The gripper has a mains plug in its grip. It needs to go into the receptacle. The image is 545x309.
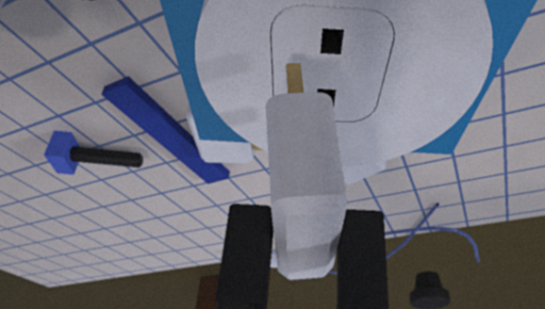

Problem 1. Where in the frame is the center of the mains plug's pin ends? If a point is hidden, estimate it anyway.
(293, 98)

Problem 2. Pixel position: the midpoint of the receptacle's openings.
(328, 72)

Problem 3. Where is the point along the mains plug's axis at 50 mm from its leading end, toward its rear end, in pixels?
(307, 248)

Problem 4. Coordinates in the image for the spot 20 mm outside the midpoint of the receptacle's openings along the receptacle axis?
(327, 121)

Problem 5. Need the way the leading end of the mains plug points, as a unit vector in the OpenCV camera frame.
[-0.09, -0.89, 0.45]

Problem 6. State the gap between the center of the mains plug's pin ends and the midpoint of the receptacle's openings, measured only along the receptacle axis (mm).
8 mm

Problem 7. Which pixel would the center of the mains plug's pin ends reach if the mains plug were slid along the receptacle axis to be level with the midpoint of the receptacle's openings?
(294, 79)

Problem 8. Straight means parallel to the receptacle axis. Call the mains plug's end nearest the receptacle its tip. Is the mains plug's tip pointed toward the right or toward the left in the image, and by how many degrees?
Toward the left, 7°

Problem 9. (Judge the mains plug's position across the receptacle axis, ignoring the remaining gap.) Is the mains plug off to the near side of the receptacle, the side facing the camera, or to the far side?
far

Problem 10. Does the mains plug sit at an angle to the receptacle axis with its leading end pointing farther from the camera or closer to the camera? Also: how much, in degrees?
closer, 2°

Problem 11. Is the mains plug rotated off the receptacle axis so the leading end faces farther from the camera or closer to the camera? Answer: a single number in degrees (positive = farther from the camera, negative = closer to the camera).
-2

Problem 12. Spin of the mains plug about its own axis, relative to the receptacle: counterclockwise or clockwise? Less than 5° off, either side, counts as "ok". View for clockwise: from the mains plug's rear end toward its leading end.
ok

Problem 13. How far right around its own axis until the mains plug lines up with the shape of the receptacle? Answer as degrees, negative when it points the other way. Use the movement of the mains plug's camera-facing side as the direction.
1

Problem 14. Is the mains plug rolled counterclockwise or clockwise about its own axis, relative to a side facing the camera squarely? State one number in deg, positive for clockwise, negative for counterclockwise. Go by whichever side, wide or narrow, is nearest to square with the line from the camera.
4
